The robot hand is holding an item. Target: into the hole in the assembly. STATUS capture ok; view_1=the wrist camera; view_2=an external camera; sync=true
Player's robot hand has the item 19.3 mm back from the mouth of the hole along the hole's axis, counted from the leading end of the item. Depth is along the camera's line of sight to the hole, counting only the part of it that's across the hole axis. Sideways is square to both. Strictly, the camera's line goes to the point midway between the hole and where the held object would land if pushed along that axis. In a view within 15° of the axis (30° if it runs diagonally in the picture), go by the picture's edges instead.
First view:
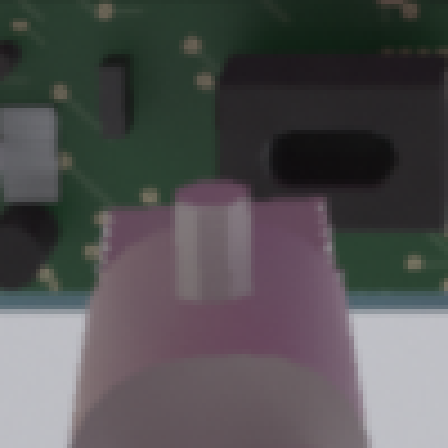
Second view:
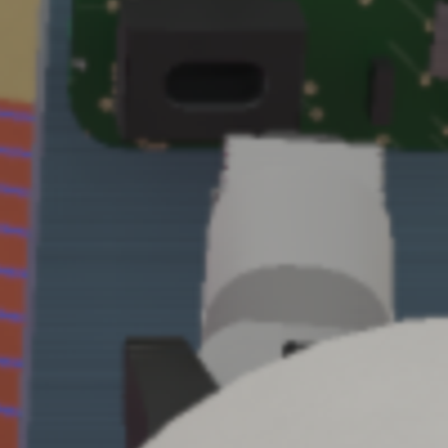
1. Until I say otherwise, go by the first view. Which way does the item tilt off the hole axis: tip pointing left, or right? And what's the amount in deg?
left, 8.5°
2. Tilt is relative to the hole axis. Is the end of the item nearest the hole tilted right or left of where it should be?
left
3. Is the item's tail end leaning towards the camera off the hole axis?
yes
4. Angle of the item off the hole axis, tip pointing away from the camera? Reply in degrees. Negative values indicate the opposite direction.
3.9
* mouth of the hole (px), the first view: (331, 159)
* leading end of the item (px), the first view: (217, 223)
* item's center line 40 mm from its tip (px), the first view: (219, 403)
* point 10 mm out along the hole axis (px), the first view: (319, 193)
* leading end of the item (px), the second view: (301, 148)
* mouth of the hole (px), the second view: (214, 85)
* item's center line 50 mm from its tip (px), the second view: (297, 329)
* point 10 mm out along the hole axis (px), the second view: (225, 116)
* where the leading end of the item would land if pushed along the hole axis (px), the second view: (279, 88)
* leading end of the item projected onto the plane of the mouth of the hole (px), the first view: (247, 156)
